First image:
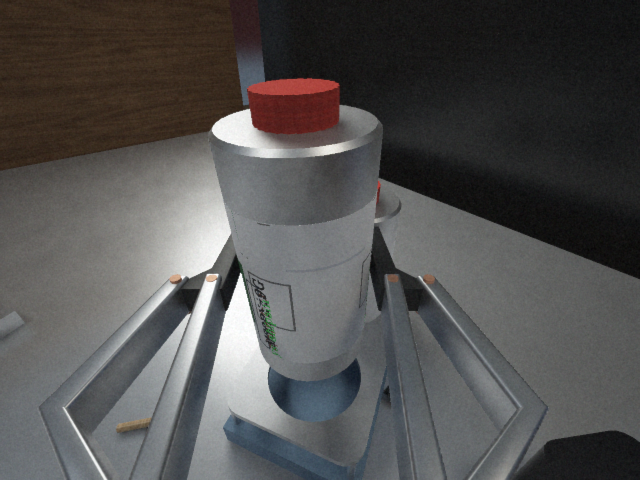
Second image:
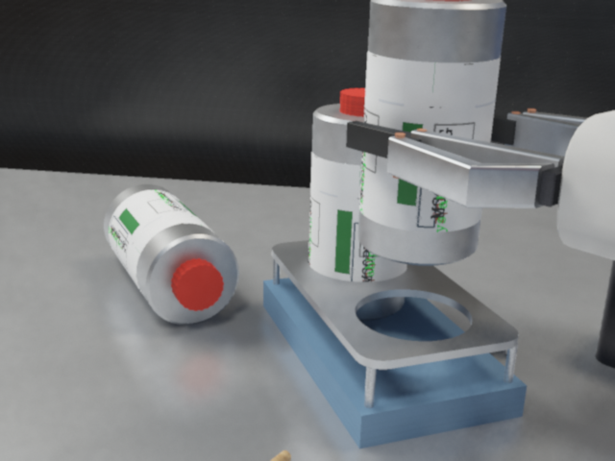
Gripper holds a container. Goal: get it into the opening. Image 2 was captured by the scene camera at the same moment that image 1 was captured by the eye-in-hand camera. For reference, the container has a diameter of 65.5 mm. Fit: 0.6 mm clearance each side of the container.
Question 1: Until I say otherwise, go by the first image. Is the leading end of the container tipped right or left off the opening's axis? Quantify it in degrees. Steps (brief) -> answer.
Leading end at [311, 332]
50 mm back along its center line: [306, 274]
If it were straight, that would be at [309, 273]
The difference has a component of 2.5 px left
At about 1.86 px/mm, that's 2.5 / 1.86 = 1.3 mm
Its top leans asin(1.3 / 50) = 1° that way, so its leading end points right
=> Right, 1 degree
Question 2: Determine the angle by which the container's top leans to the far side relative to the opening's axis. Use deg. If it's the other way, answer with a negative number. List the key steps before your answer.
If it were straight, the container would be seen about 38° from end-on
It's seen about 37° from end-on
Its top leans 38 - 37 = 1° to the near side, so its leading end points to the far side
=> -1
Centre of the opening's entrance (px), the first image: [314, 372]
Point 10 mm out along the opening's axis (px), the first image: [314, 364]
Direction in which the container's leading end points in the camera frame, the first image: [0.03, 0.81, 0.59]
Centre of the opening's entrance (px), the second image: [413, 313]
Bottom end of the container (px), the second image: [416, 242]
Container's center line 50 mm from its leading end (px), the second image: [424, 155]
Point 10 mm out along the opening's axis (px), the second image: [414, 297]
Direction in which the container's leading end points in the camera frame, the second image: [-0.03, 0.93, 0.37]
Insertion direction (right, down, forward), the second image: [-0.03, 0.94, 0.34]
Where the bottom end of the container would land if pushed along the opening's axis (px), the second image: [410, 314]
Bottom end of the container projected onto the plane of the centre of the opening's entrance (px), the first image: [312, 372]
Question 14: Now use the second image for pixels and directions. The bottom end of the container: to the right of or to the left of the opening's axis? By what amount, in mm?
Left, 1.2 mm
